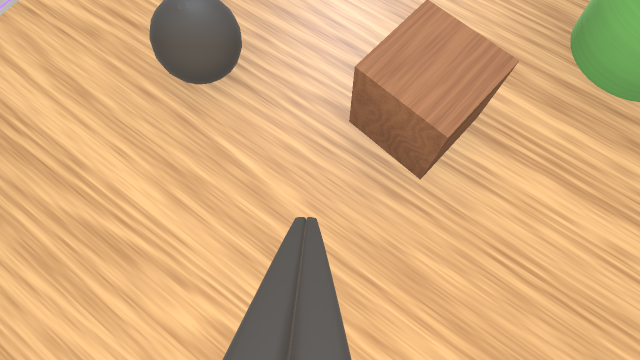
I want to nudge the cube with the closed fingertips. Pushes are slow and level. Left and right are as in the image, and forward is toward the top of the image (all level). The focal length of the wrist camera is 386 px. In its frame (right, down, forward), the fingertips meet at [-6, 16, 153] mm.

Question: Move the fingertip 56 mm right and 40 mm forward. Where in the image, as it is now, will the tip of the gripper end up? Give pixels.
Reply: [436, 128]

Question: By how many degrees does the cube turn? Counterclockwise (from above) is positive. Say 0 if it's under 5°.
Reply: 28

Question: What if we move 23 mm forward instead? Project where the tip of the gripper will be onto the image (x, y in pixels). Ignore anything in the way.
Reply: [307, 168]

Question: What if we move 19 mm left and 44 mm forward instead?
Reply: [264, 123]

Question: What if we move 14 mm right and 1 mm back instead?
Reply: [342, 224]

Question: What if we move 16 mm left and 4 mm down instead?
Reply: [267, 223]

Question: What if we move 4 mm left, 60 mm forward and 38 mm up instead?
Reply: [290, 32]
